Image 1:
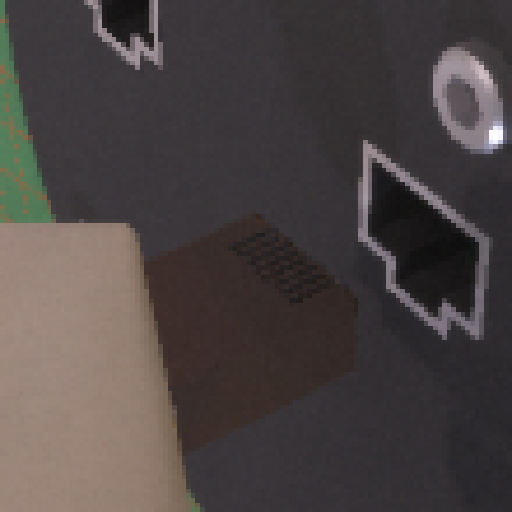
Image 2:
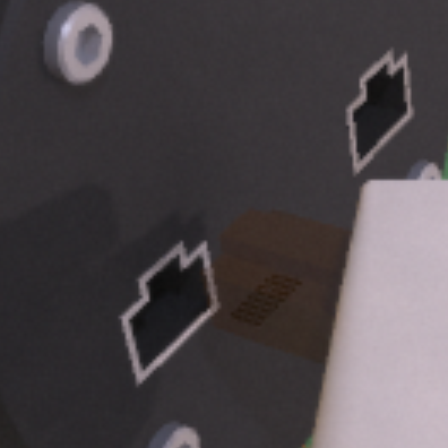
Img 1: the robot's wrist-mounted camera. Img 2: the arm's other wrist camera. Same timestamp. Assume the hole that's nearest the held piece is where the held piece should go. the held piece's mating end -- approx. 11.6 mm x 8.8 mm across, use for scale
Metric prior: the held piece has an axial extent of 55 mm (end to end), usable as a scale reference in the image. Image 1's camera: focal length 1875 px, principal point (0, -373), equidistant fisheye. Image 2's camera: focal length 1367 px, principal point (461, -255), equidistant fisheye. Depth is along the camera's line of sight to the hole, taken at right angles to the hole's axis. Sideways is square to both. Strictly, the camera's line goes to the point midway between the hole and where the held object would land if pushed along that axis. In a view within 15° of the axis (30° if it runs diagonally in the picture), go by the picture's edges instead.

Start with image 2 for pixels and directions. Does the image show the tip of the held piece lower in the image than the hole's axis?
No

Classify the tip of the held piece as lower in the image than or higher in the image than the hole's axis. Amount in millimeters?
7 mm higher
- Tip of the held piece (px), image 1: (307, 289)
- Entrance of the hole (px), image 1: (421, 238)
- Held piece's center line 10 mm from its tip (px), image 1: (185, 347)
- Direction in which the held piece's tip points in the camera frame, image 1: [0.87, -0.24, 0.42]
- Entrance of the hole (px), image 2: (171, 312)
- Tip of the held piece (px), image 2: (241, 266)
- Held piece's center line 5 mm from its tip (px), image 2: (283, 279)
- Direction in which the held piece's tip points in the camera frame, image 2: [-0.87, -0.05, 0.48]
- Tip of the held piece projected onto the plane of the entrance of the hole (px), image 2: (191, 250)
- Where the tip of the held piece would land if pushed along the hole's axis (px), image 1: (378, 258)

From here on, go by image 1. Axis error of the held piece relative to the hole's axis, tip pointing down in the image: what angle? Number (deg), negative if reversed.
-2.5
